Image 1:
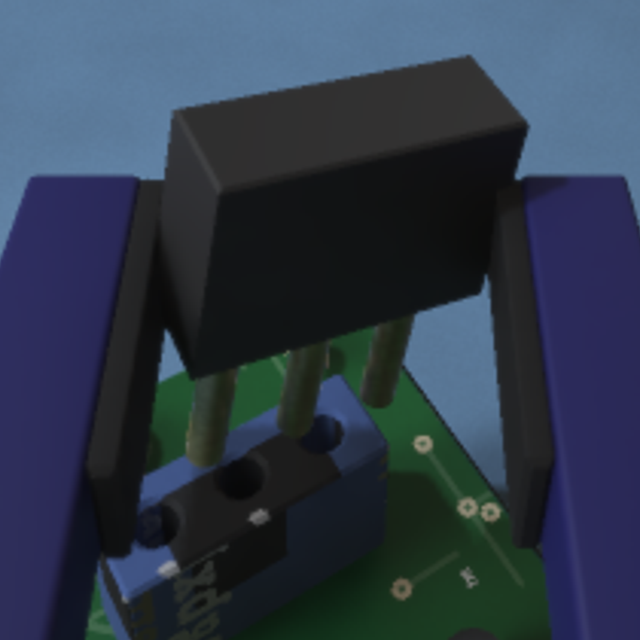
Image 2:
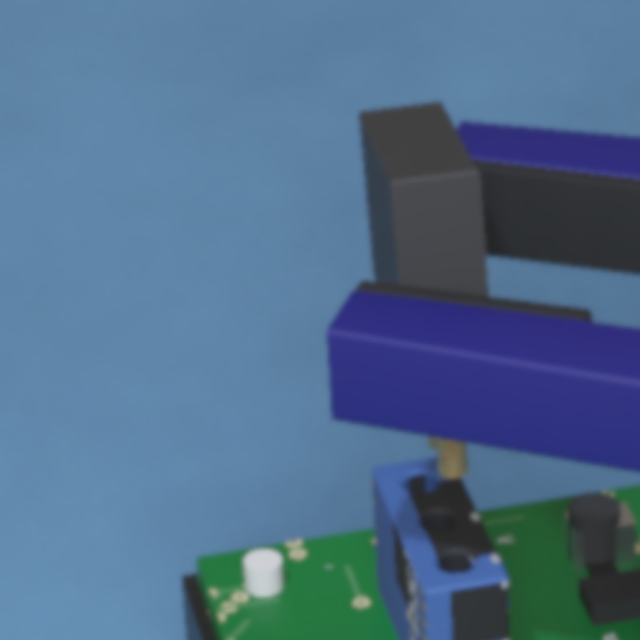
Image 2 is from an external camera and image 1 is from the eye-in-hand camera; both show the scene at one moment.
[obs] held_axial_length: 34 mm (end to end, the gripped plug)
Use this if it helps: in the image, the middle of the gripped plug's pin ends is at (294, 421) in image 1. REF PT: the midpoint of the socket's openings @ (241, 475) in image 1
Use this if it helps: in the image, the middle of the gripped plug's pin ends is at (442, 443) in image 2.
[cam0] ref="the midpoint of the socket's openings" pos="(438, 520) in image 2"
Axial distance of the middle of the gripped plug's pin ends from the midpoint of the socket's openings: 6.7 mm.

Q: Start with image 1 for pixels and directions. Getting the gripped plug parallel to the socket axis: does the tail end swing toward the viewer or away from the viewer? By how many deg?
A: Toward, 5°
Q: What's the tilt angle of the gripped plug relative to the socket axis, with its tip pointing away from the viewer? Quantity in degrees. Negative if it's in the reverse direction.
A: -5
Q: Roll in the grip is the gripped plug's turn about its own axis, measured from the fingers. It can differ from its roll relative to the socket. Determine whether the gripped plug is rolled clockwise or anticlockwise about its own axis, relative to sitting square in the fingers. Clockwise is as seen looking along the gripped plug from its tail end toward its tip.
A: Anticlockwise
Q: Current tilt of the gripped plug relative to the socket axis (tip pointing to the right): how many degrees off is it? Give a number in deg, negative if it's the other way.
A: -9
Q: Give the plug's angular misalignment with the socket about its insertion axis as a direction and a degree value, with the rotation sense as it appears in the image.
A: clockwise 5 deg
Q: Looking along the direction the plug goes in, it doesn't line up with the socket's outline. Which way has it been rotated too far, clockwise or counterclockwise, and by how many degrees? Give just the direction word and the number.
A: clockwise 5
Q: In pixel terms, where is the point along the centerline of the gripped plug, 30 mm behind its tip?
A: (350, 151)
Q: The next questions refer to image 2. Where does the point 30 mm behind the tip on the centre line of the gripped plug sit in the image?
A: (419, 173)
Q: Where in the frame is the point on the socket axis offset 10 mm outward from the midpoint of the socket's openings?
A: (435, 440)
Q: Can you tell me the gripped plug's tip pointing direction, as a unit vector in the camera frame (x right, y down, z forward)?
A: [0.08, 0.87, 0.49]
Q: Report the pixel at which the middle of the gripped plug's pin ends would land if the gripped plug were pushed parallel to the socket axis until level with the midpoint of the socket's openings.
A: (443, 496)
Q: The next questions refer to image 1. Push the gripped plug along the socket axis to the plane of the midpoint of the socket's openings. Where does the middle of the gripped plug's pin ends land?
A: (295, 465)
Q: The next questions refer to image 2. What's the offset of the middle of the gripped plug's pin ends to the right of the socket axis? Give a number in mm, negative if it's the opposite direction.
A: 0.7
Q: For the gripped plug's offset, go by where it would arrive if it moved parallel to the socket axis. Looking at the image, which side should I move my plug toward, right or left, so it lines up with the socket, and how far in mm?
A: Left, 0.7 mm
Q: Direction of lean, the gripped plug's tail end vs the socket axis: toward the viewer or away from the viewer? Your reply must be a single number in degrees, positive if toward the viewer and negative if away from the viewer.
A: -10
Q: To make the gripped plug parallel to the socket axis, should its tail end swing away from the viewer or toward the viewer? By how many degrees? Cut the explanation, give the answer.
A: Toward, 10°
